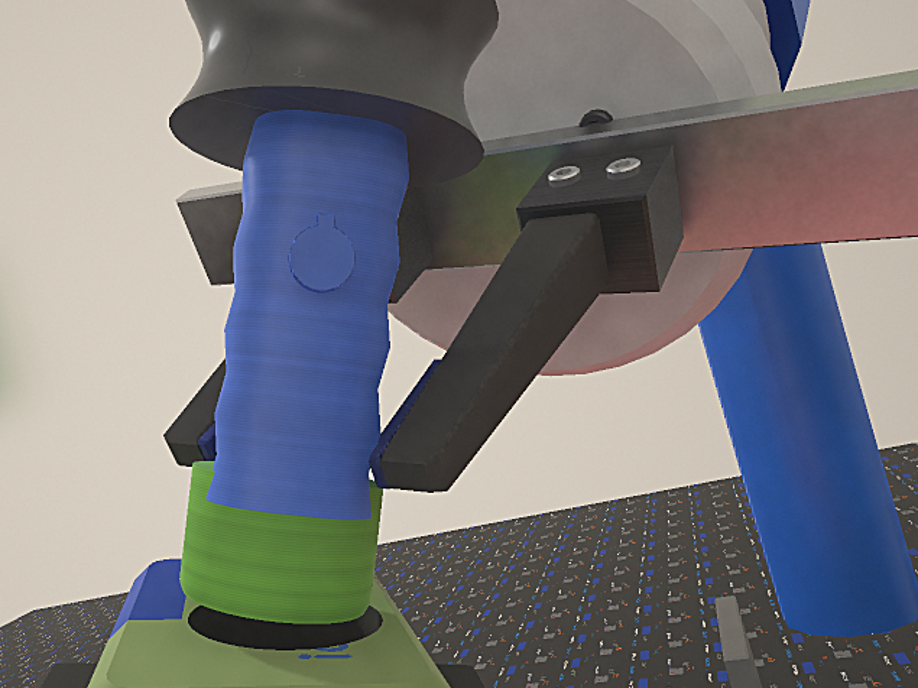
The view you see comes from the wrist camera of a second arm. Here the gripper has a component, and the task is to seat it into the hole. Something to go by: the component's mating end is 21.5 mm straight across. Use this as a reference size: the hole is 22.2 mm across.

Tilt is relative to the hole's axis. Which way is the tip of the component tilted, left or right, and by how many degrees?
Left, 6 degrees

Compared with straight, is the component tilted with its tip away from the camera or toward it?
It's tilted with its tip toward the camera.

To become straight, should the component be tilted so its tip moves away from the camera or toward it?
It should be tilted so its tip moves away from the camera.

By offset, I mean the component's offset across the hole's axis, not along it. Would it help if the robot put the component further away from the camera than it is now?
Yes

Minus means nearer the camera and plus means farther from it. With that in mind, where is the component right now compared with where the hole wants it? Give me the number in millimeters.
-2 mm

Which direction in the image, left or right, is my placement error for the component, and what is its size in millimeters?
Left, 1 mm

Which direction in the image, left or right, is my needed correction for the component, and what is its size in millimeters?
Right, 1 mm
